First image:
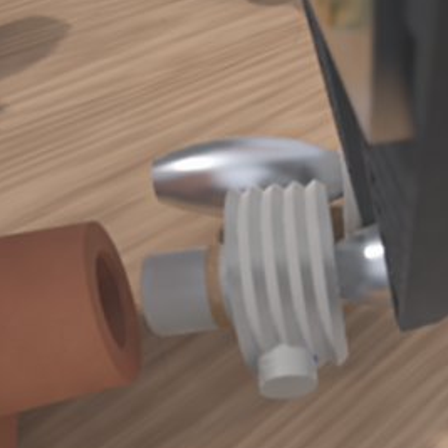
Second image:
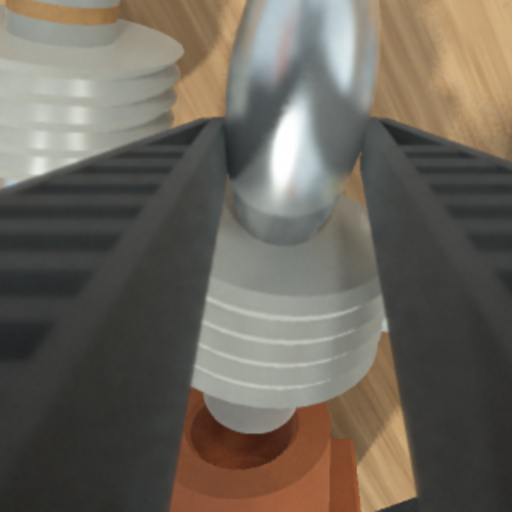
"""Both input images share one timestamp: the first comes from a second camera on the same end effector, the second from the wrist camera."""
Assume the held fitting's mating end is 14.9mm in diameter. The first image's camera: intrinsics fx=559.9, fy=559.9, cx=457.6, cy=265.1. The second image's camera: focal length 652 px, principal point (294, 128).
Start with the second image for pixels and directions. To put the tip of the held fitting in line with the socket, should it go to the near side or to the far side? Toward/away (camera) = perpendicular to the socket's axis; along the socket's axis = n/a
far side
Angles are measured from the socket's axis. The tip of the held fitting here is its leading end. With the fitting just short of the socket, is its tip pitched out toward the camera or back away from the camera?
Back away from the camera
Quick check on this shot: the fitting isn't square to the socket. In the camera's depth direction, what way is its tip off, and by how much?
Away from the camera, 4°
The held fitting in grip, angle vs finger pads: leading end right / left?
left
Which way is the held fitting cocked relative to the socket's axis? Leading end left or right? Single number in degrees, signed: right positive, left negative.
-8
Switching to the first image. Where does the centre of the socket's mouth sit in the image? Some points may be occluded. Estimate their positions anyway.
(115, 301)
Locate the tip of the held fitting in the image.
(154, 294)
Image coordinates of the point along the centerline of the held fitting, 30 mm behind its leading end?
(327, 272)
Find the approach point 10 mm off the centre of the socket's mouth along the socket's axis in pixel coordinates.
(176, 288)
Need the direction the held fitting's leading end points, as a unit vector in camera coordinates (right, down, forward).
[-0.97, 0.13, -0.20]
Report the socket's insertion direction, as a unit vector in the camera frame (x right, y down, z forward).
[-0.92, 0.22, -0.32]
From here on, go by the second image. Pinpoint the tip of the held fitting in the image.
(250, 397)
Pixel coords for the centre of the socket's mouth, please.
(242, 422)
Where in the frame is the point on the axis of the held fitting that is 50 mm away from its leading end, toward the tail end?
(298, 104)
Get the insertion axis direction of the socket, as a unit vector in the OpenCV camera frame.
[0.00, 0.95, 0.32]
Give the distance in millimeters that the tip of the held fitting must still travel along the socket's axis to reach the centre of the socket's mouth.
6.7 mm
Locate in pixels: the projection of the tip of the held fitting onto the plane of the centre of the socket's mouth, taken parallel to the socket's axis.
(251, 430)
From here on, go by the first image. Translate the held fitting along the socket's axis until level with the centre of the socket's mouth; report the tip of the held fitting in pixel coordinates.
(112, 303)
